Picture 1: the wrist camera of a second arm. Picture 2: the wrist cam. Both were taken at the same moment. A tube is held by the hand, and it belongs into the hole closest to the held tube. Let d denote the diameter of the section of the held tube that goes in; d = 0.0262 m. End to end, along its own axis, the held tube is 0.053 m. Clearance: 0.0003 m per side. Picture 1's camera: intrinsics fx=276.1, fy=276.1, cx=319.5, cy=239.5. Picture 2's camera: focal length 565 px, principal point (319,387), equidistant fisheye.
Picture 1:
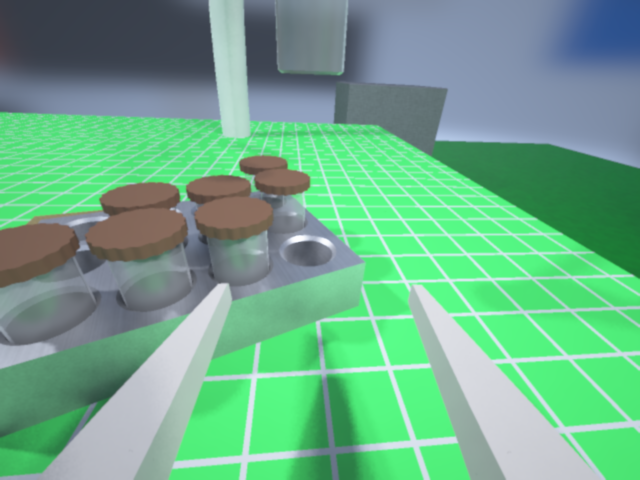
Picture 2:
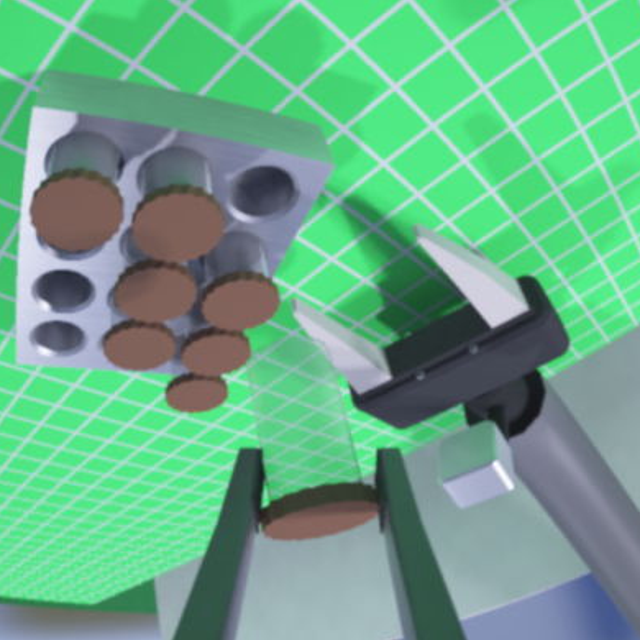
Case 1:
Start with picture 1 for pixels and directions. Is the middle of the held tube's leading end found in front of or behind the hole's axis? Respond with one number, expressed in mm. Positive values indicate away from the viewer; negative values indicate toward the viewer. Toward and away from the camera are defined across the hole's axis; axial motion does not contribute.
4.2
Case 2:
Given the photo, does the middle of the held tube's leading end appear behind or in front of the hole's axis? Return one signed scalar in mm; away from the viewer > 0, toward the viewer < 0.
4.2
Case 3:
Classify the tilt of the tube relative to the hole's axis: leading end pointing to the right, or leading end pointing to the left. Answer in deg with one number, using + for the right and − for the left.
1
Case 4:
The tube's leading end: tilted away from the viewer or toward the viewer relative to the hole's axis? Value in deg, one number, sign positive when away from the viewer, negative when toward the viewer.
1
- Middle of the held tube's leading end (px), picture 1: (310,73)
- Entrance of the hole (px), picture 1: (307,249)
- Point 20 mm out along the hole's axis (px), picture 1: (308,216)
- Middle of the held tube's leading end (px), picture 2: (288,358)
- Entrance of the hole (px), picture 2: (262,195)
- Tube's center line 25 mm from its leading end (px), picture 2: (303,431)
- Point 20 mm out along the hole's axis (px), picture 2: (269,227)
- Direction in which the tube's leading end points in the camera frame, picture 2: [-0.20, -0.86, 0.48]
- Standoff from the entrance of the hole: 81.9 mm
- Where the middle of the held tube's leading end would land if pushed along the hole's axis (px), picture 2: (254,191)
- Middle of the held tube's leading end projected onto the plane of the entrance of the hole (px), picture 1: (306,245)
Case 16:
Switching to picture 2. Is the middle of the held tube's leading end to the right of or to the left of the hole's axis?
Left
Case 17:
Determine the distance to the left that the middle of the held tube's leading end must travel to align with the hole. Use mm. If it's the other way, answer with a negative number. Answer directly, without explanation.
-2.9
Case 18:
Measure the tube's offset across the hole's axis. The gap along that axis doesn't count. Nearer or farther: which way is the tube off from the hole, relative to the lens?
Nearer
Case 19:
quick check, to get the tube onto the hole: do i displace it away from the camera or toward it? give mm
away from the camera, 3.0 mm
